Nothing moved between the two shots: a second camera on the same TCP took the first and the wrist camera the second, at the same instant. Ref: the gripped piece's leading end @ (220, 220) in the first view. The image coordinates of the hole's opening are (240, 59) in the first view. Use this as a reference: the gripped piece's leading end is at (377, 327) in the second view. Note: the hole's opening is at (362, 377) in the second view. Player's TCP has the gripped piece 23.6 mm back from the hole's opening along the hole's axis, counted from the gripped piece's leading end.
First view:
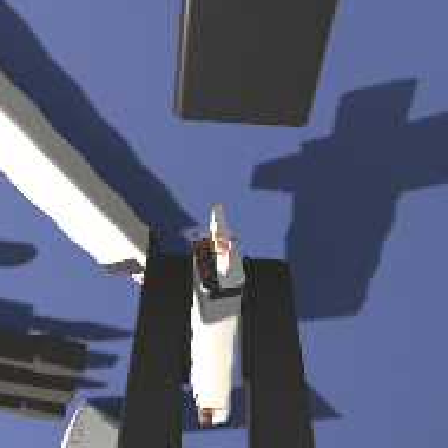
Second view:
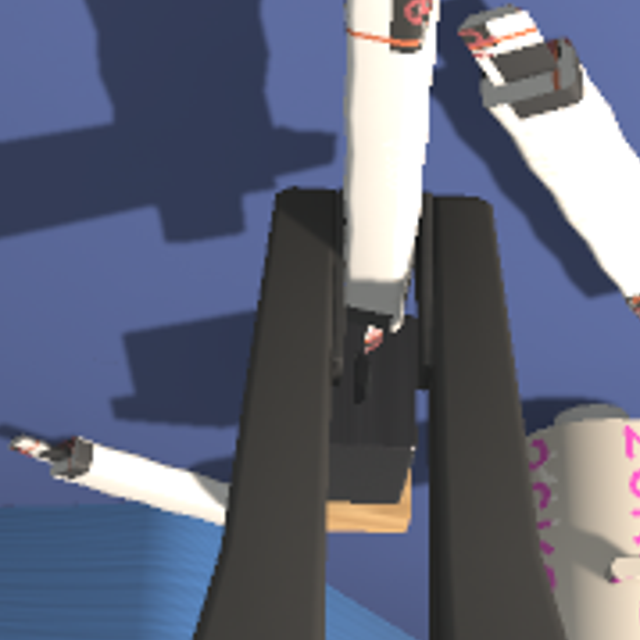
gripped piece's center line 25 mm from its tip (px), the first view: (215, 313)
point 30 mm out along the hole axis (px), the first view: (216, 219)
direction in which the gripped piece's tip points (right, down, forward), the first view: [0.05, -0.68, -0.73]
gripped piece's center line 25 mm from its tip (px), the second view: (384, 202)
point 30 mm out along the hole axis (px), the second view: (382, 261)
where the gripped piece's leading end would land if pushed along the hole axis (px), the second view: (362, 411)
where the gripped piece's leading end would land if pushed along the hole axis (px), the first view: (240, 90)
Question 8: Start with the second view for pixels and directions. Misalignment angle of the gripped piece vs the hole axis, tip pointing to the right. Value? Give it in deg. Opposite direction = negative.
3.3
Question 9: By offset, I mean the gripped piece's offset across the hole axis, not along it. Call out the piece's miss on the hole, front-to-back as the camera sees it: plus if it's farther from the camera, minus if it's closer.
-4 mm
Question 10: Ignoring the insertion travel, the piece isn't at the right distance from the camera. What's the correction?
Move it farther from the camera.
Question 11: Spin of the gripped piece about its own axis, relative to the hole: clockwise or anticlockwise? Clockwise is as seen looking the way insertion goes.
clockwise
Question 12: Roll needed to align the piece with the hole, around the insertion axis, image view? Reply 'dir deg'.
ccw 11.8
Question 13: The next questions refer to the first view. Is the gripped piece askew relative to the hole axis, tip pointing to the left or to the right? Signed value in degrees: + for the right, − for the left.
-3.2
